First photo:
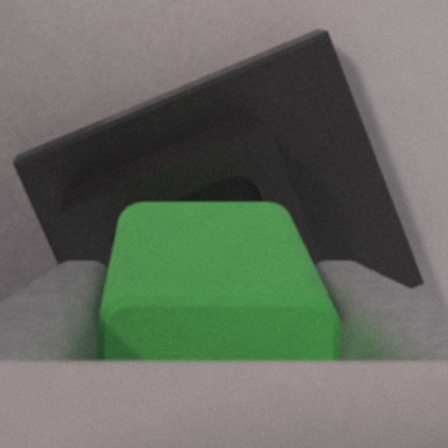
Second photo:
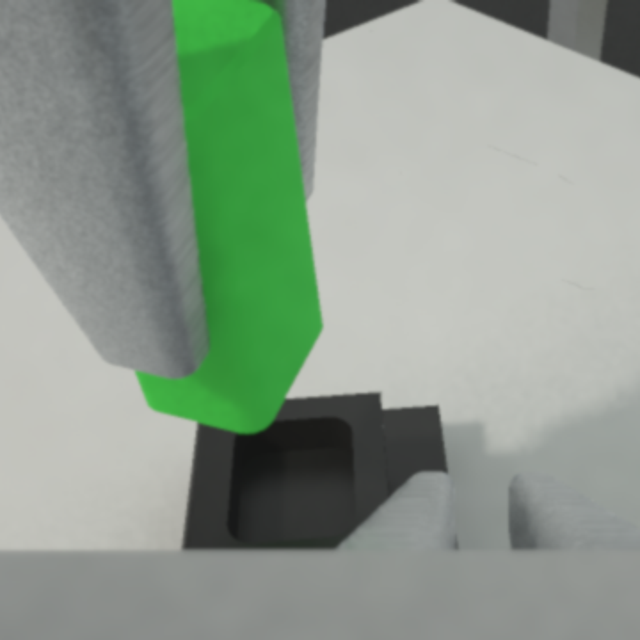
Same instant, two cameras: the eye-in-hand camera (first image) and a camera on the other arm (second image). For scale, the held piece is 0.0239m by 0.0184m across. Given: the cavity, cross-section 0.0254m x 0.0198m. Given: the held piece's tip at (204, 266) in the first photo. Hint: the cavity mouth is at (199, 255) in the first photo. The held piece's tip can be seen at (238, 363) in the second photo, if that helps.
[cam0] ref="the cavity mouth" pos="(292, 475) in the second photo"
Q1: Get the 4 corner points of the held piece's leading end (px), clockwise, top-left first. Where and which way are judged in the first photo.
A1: (123, 207), (286, 207), (284, 324), (124, 324)
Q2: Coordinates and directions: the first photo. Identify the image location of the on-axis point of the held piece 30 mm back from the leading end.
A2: (212, 334)
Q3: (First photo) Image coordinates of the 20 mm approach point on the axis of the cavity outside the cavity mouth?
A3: (211, 285)
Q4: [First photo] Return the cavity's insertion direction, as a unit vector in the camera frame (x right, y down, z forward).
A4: [-0.06, -0.17, 0.98]
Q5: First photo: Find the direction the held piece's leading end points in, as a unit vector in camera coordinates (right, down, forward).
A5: [0.00, -0.20, 0.98]
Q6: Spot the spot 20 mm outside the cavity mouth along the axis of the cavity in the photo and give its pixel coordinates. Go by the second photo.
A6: (274, 387)
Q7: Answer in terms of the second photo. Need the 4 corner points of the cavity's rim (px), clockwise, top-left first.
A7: (235, 423), (352, 414), (356, 534), (225, 545)
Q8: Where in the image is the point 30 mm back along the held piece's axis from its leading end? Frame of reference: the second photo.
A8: (193, 183)
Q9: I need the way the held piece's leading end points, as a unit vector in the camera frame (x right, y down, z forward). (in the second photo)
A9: [-0.01, 0.63, 0.77]
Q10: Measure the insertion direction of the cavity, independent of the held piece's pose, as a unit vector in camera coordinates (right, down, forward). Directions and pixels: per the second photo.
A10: [0.00, 0.68, 0.73]
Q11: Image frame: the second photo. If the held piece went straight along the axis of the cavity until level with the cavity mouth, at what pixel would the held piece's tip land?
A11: (265, 477)
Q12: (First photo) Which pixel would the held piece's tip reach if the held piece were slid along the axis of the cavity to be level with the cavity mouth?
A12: (190, 230)
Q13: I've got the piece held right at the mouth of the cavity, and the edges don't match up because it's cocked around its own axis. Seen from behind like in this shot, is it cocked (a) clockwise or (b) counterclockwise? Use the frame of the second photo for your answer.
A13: a
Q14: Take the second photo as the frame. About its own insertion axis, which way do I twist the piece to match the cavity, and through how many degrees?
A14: Counterclockwise, through 22 degrees.
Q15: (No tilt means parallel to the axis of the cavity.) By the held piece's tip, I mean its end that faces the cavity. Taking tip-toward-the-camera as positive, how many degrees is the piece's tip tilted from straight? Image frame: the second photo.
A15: -4 degrees
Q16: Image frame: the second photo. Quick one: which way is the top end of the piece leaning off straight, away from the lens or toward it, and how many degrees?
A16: Toward the lens, 4°
